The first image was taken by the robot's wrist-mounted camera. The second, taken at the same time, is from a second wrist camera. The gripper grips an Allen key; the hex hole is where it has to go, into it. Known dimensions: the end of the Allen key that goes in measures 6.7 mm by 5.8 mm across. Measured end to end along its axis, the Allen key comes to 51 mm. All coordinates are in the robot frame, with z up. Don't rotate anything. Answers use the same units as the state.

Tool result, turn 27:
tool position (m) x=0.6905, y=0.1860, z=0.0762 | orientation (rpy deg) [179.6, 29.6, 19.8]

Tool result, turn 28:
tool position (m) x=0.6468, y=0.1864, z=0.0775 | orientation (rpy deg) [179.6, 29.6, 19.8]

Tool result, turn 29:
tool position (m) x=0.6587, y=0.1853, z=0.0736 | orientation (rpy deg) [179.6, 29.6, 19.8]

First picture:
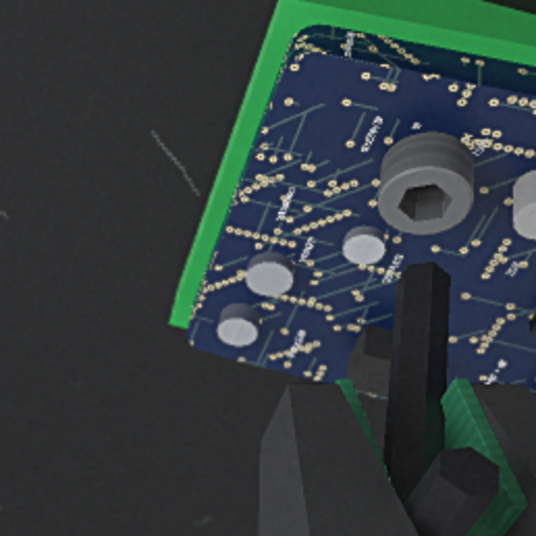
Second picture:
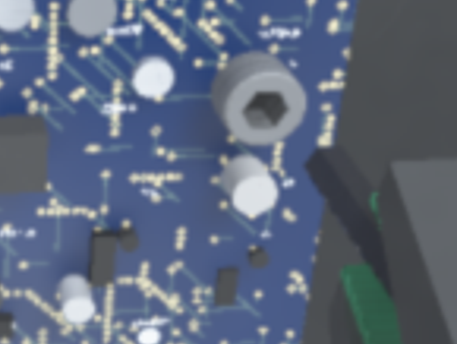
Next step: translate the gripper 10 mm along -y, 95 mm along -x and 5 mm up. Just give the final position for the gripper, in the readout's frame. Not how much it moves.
x=0.5637, y=0.1753, z=0.0786
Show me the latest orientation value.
[179.6, 29.6, 19.8]
